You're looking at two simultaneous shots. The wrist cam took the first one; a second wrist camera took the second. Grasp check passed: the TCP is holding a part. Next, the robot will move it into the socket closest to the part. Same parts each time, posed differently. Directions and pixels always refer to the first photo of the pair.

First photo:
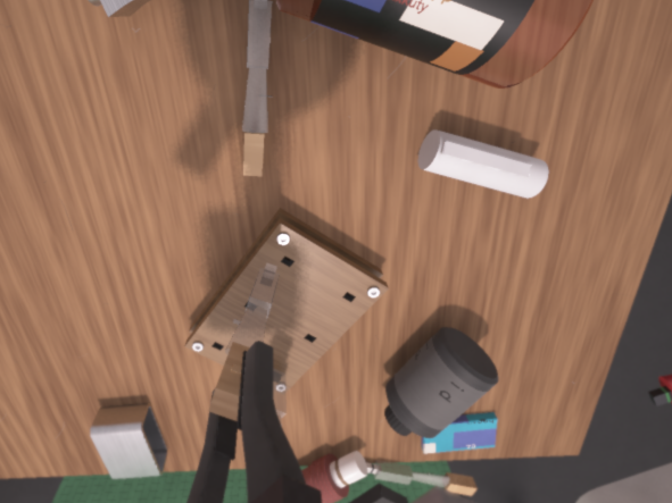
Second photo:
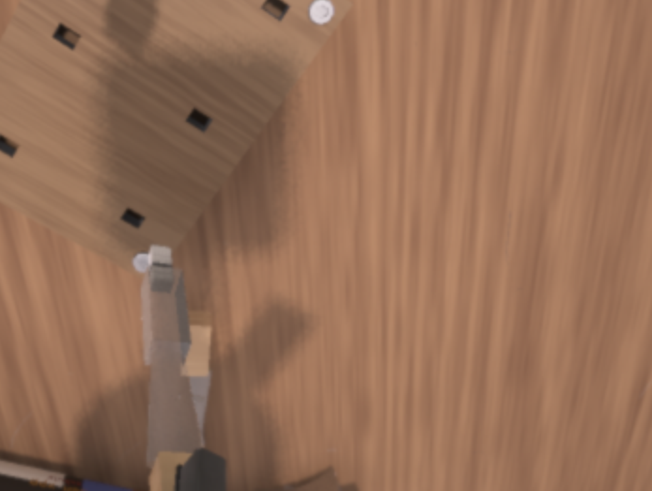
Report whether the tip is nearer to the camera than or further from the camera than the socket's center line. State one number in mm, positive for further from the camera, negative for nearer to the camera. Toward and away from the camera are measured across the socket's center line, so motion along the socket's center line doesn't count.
-4.1
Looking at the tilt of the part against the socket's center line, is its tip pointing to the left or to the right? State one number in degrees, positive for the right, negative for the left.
7
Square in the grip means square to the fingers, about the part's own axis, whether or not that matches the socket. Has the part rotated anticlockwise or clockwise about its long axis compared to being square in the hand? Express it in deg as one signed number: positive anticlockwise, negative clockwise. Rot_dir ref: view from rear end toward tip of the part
19
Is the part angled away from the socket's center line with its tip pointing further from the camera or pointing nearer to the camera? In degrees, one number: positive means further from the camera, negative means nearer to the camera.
9
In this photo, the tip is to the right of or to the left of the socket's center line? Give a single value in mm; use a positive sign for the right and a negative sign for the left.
-7.7

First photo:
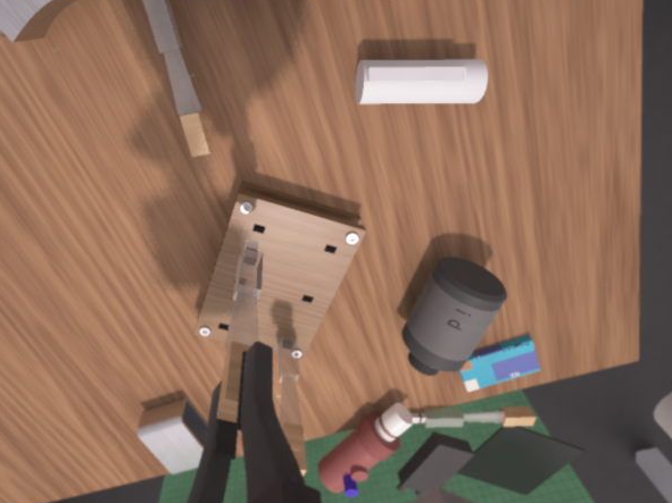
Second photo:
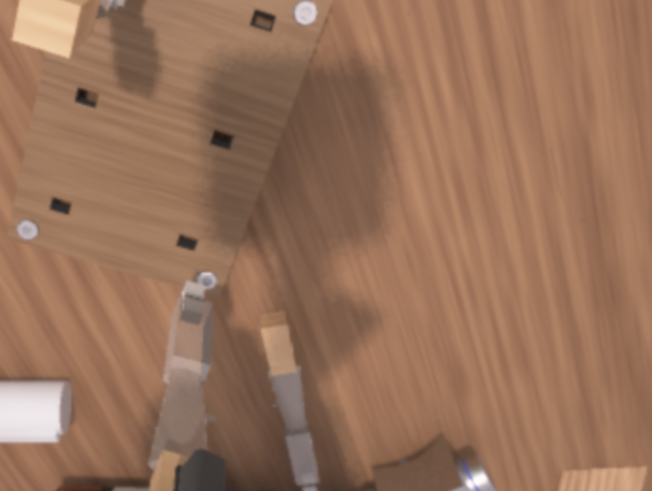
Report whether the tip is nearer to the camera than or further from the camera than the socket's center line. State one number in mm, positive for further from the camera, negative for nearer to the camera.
-3.3
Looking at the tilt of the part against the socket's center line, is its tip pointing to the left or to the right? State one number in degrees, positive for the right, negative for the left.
0
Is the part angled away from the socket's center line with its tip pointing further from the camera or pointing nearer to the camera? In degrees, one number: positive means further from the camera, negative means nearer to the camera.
0
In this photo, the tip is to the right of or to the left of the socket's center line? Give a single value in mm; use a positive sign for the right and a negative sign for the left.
-2.9
